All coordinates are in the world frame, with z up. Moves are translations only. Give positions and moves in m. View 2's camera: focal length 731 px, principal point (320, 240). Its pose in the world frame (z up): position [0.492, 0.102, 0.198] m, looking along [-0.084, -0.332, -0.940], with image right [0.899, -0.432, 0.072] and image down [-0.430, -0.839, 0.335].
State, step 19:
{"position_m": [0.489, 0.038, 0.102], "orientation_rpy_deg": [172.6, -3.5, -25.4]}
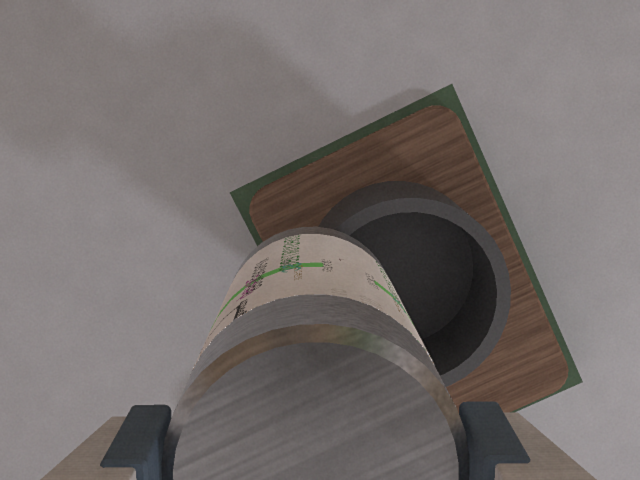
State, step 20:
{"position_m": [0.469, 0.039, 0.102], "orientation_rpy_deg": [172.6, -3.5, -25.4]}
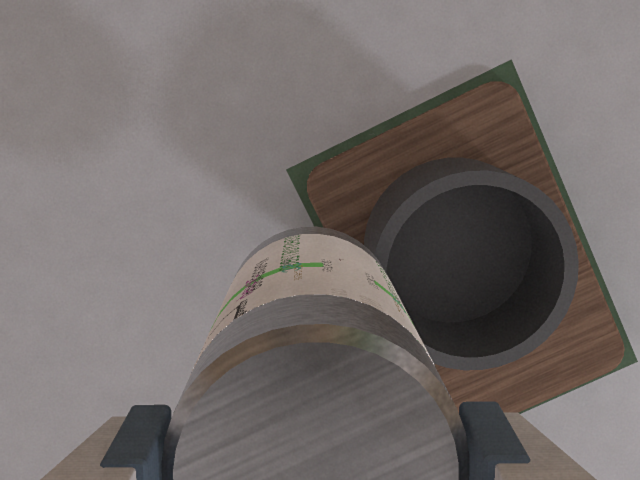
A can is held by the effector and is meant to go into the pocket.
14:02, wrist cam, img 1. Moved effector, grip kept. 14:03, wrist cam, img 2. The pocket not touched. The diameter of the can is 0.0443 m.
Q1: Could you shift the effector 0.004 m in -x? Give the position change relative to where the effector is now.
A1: [-0.004, 0.000, 0.000]

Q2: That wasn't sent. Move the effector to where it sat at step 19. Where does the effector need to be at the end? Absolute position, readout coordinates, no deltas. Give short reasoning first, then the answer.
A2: Now at [0.469, 0.039, 0.102]
Move by [0.020, -0.001, 0.000]
x: 0.469 + 0.020 = 0.489
y: 0.039 - 0.001 = 0.038
z: 0.102 + 0.000 = 0.102
Answer: [0.489, 0.038, 0.102]
